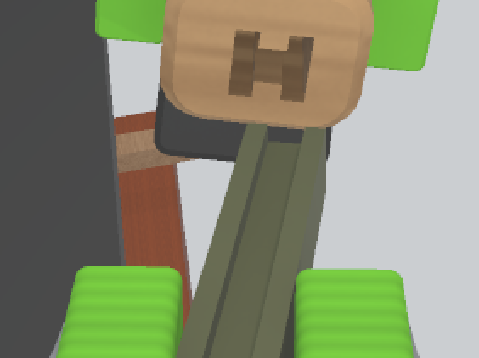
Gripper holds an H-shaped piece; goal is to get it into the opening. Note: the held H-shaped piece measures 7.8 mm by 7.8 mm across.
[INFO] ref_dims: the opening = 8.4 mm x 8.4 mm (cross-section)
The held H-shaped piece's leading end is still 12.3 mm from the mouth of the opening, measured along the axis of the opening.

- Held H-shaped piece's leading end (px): (287, 157)
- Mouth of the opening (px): (270, 66)
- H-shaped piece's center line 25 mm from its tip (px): (243, 337)
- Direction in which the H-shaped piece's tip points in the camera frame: [0.17, -0.46, 0.87]
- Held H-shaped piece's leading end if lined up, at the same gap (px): (268, 133)
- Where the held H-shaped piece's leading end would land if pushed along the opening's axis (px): (287, 89)
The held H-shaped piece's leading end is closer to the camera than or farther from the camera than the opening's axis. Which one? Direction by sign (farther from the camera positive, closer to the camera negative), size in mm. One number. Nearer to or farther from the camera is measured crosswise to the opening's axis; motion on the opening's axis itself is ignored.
2.9
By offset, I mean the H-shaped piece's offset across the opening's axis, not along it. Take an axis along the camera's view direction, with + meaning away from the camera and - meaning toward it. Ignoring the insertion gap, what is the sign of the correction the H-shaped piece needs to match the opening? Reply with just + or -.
-
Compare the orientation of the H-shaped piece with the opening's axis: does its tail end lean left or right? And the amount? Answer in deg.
Left, 8.2°
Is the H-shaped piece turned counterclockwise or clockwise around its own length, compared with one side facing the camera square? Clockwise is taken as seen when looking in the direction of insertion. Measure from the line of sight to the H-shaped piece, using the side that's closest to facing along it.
Counterclockwise
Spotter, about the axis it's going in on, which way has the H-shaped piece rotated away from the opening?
Counterclockwise
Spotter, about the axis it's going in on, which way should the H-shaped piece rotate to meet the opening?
Clockwise
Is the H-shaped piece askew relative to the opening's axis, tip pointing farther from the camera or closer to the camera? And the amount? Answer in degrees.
Farther, 1.2°
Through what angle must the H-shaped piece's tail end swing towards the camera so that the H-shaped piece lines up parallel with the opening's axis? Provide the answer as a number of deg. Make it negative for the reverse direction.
-1.2
